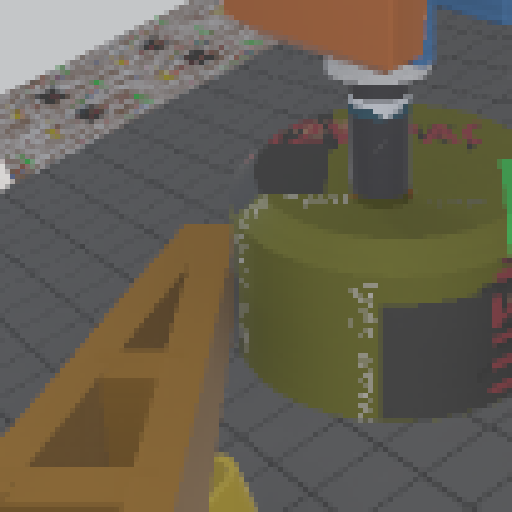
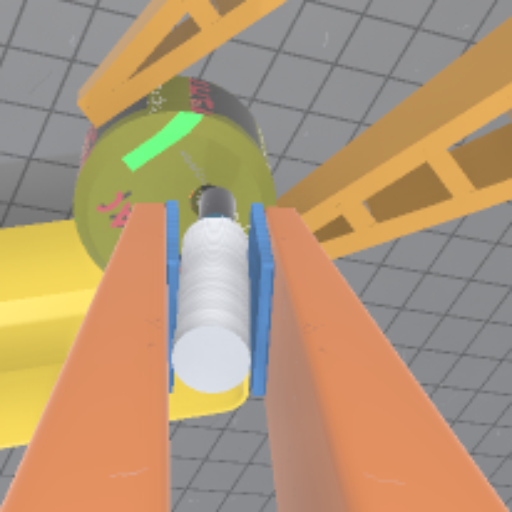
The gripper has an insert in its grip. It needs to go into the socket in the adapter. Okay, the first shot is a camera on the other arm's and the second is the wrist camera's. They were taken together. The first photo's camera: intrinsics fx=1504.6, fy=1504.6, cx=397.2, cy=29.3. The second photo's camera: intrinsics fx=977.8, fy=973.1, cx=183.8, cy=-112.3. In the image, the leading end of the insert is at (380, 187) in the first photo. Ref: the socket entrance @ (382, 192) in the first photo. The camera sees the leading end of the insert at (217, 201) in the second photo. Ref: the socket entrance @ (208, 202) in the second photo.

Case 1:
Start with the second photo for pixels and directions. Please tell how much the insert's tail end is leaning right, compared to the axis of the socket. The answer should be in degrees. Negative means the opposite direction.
-5
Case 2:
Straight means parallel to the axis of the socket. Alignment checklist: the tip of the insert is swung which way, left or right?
right
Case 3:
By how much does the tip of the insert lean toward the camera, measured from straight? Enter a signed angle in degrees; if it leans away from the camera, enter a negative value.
3°
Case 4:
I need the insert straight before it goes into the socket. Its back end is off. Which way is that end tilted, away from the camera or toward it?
Away from the camera.
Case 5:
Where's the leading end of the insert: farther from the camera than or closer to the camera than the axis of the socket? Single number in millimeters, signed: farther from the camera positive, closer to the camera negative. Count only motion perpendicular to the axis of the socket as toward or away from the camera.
-1
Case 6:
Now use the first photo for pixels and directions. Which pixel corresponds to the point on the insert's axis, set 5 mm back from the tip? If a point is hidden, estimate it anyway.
(379, 131)
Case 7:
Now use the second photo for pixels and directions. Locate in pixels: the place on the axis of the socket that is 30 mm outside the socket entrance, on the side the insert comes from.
(220, 334)
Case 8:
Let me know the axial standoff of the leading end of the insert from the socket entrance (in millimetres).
1 mm
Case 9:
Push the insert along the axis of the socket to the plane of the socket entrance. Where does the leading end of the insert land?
(217, 197)
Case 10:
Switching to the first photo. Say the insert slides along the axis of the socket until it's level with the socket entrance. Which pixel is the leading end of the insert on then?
(380, 200)
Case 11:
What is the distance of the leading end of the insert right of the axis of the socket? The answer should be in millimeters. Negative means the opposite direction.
0
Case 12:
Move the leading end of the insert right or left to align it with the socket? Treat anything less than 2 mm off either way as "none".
none
